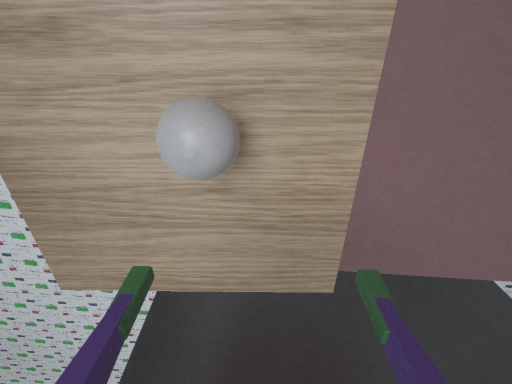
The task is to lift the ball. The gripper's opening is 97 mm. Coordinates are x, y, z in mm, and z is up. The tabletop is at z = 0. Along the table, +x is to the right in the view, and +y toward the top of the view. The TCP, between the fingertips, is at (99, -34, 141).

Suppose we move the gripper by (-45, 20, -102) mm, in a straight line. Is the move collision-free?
Yes.
